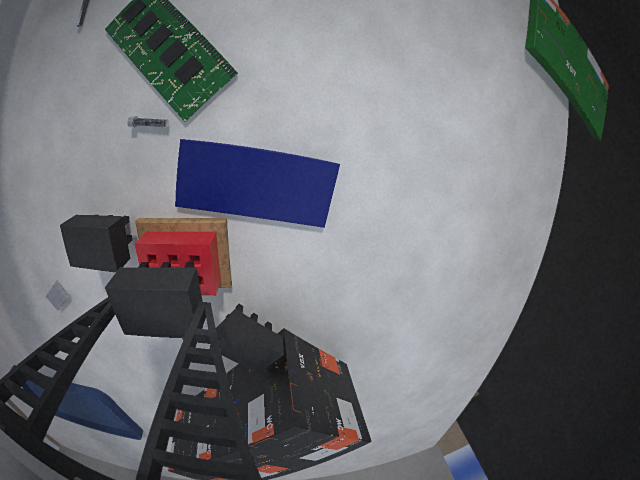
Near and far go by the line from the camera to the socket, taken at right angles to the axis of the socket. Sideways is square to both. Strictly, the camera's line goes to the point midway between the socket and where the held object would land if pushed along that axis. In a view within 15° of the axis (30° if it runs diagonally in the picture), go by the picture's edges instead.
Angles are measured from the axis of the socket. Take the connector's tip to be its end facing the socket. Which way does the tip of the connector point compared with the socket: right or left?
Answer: Left

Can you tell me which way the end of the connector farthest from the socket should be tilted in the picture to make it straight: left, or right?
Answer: Left

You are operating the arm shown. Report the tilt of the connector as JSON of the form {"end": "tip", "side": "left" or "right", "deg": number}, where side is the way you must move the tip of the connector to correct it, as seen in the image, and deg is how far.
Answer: {"end": "tip", "side": "right", "deg": 2.3}

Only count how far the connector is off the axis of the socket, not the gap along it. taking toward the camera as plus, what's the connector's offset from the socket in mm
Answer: +1.3 mm

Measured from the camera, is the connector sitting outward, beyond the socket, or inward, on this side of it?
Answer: Inward
